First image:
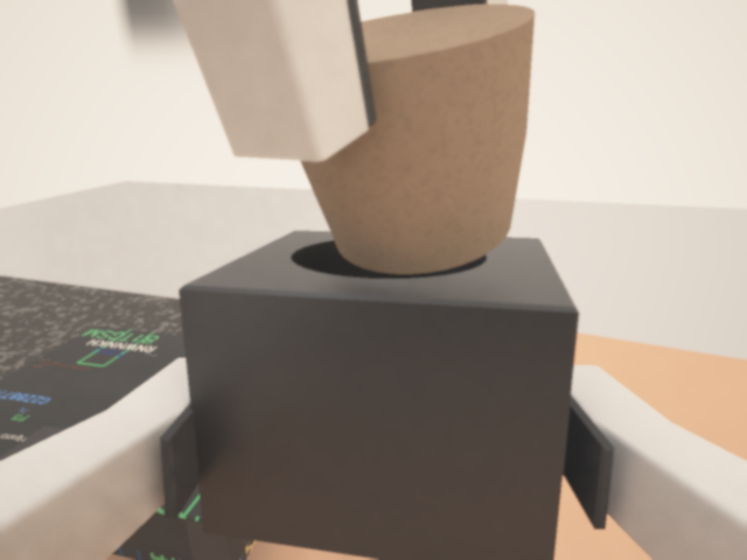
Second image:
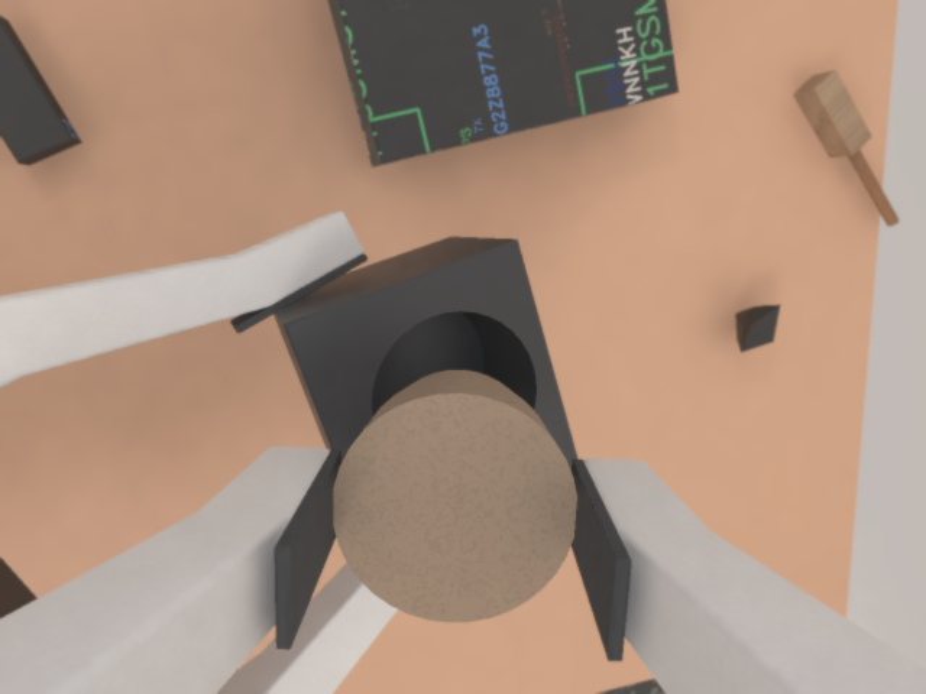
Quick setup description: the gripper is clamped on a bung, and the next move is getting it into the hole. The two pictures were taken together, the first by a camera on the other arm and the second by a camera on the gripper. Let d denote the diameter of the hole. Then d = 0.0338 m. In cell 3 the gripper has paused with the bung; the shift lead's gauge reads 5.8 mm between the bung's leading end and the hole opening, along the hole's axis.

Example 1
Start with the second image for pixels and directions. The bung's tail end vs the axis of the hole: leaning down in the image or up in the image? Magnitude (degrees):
down, 1 deg

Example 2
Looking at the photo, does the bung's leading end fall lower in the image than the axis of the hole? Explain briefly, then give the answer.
Leading end at (457, 443), hole at (457, 397)
Gap along the axis ≈ 5.8 mm
Pushed straight in, it lands at (447, 434)
Its miss has a component of 35.6 px down in the image
Scale that way ≈ 4.98 px/mm
Offset = 35.6 / 4.98 = 7.1 mm
Answer: yes

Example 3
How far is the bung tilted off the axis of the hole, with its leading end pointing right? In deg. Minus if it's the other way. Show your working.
Leading end at (457, 443)
20 mm back along its center line: (455, 486)
If it were straight, that would be at (499, 482)
The difference has a component of 41.0 px left
At about 6.0 px/mm, that's 41.0 / 6.0 = 6.8 mm
Its tail end leans asin(6.8 / 20) = 20° that way, so its leading end points right
Answer: 20

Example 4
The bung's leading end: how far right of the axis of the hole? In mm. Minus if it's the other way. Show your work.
Leading end at (457, 443), hole at (457, 397)
Gap along the axis ≈ 5.8 mm
Pushed straight in, it lands at (447, 434)
Its miss has a component of 10.3 px left
Scale that way ≈ 4.91 px/mm
Offset = 10.3 / 4.91 = 2.1 mm
Answer: -2.1
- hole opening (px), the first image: (388, 254)
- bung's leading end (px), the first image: (421, 226)
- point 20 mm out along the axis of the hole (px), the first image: (388, 135)
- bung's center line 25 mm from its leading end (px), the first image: (401, 64)
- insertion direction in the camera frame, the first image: [0.00, 0.97, 0.26]
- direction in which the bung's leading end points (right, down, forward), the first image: [0.16, 0.83, 0.54]
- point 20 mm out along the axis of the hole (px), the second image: (497, 427)
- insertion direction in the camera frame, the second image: [-0.34, -0.17, 0.93]
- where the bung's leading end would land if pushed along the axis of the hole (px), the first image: (420, 260)
